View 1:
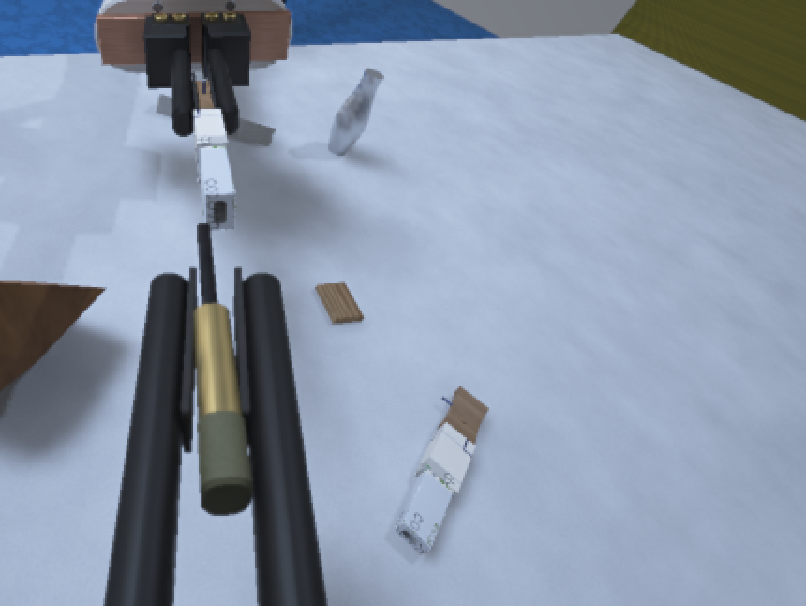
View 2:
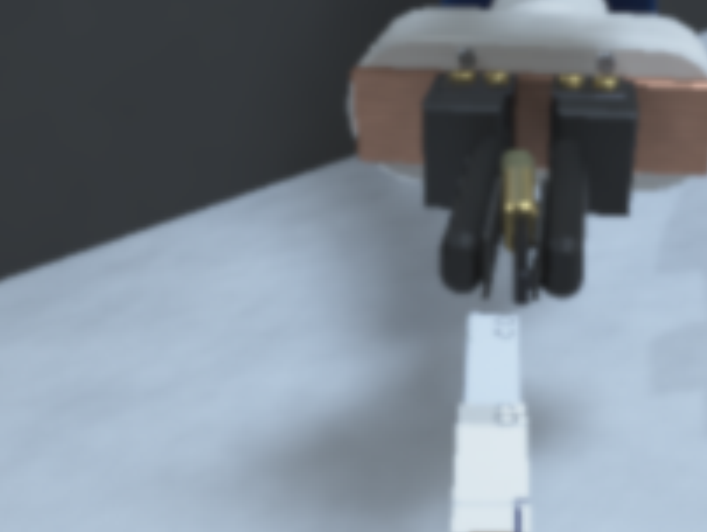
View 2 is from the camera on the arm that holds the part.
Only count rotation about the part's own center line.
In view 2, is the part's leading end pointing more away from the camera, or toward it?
away
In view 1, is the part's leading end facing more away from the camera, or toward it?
toward
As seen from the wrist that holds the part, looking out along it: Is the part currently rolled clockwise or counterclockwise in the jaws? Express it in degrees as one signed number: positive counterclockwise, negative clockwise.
0
